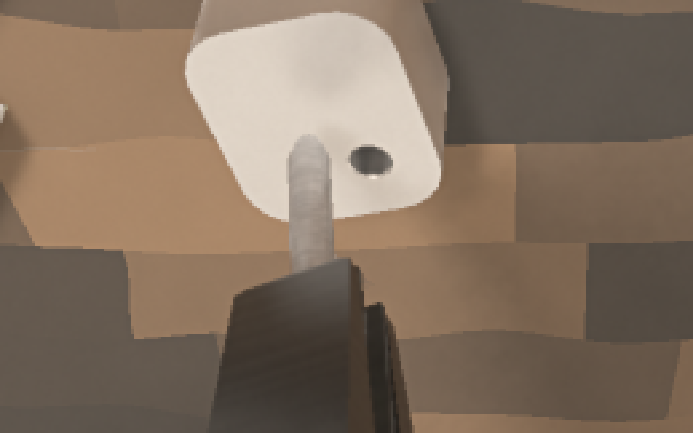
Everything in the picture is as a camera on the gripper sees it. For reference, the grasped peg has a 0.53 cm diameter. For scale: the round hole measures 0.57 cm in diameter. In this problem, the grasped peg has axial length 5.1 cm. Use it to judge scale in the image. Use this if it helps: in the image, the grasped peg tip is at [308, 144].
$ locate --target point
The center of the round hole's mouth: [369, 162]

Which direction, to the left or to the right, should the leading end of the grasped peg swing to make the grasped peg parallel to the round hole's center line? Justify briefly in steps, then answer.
Leading end at [308, 144]
20 mm back along its center line: [312, 255]
If it were straight, that would be at [287, 261]
The difference has a component of 23.7 px to the right
At about 8.51 px/mm, that's 23.7 / 8.51 = 2.8 mm
Its rear end leans asin(2.8 / 20) = 8° that way, so its leading end points to the left
Answer: Right

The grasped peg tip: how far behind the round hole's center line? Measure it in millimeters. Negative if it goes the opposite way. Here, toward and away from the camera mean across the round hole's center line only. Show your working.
Leading end at [308, 144], round hole at [369, 162]
Gap along the axis ≈ 6.4 mm
Pushed straight in, it lands at [314, 110]
Its miss has a component of 43.5 px toward the viewer
Scale that way ≈ 5.4 px/mm
Offset = 43.5 / 5.4 = 8.1 mm
Answer: -8.1

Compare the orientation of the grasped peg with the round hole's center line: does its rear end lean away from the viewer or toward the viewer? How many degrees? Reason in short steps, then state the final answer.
Leading end at [308, 144]
20 mm back along its center line: [312, 255]
If it were straight, that would be at [287, 261]
The difference has a component of 7.2 px toward the viewer
At about 5.55 px/mm, that's 7.2 / 5.55 = 1.3 mm
Its rear end leans asin(1.3 / 20) = 4° that way, so its leading end points away from the viewer
Answer: 4 degrees toward
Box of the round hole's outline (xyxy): [349, 147, 390, 177]
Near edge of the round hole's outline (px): [372, 147]
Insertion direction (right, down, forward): [0.17, -0.64, 0.75]
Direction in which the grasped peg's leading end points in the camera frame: [0.02, -0.60, 0.80]
